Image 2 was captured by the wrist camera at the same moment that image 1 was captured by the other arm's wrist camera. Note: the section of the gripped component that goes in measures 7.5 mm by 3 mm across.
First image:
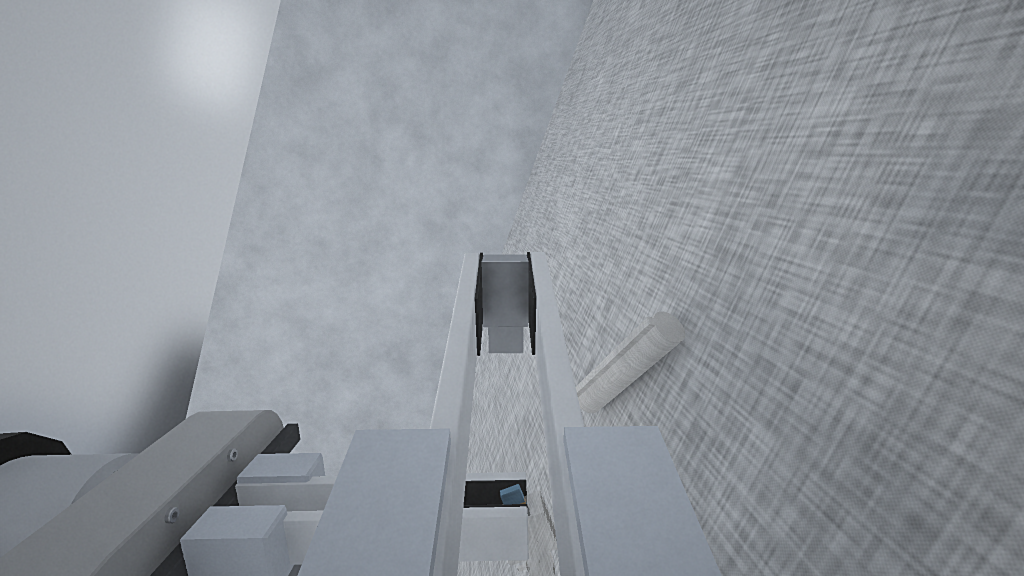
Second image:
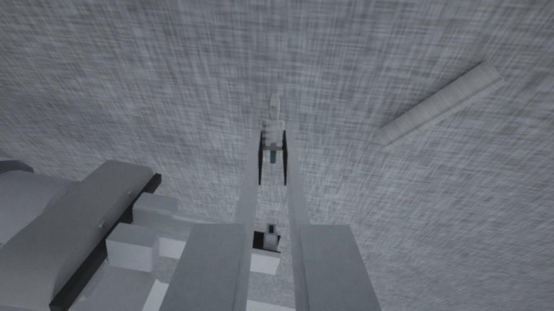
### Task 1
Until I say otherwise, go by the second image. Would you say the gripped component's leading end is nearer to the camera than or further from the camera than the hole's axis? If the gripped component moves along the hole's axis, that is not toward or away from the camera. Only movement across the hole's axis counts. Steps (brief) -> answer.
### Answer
The second image: tip at [273, 162], hole at [271, 228]
The first image: tip at [509, 489], hole at [506, 349]
Let g be the gap along the axis, d the offset away from the second image's camera, and s the offset to the right in the second image
s ≈ -1.9 mm
In the second image it looks 39.3 mm out along the axis: 0.71 g + 0.7 d = 39.3
In the first image it looks 0.7 mm across the axis (right is positive): 1.0 d - 0.01 s = 0.7
Solving: g = 54.7 mm, d = 0.7 mm
Answer: Further
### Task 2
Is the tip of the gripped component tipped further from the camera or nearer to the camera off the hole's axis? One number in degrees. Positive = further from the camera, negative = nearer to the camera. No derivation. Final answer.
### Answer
-19
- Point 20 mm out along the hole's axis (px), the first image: [506, 402]
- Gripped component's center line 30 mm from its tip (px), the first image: [536, 554]
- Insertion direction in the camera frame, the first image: [-0.01, -0.96, -0.27]
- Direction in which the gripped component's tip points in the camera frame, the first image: [-0.34, -0.91, -0.22]
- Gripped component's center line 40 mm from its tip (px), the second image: [274, 96]
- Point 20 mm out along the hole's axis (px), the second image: [272, 207]
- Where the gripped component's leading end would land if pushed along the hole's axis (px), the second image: [268, 227]
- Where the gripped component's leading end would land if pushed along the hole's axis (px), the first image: [508, 351]
